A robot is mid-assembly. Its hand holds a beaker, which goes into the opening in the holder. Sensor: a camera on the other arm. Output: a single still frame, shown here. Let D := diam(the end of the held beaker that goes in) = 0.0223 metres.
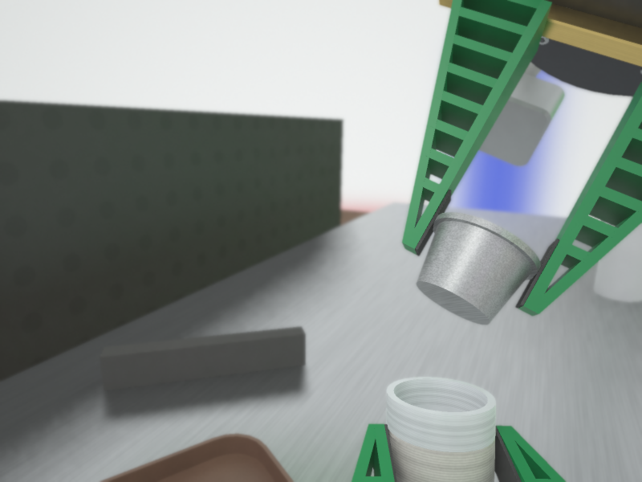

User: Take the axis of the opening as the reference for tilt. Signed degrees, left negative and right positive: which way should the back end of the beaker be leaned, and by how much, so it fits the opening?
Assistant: -27°

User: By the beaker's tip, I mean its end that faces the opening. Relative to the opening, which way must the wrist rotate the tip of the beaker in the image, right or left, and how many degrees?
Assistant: Right, 27 degrees

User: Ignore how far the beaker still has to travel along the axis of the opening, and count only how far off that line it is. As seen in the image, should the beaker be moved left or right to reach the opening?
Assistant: Left

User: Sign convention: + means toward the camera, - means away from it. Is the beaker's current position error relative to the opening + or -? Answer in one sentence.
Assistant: The error is -.

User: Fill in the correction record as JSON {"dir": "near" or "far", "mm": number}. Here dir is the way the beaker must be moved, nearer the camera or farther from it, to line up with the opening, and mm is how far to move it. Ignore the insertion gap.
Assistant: {"dir": "near", "mm": 2.8}

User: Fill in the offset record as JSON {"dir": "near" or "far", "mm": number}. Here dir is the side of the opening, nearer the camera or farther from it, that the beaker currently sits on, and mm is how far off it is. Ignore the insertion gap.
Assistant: {"dir": "far", "mm": 2.8}

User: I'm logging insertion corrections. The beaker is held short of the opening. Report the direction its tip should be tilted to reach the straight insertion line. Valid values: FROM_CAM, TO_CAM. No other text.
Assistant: FROM_CAM

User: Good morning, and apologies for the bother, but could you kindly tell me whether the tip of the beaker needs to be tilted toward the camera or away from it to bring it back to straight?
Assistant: Away

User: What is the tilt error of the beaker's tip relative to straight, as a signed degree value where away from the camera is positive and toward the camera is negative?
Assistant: -23°
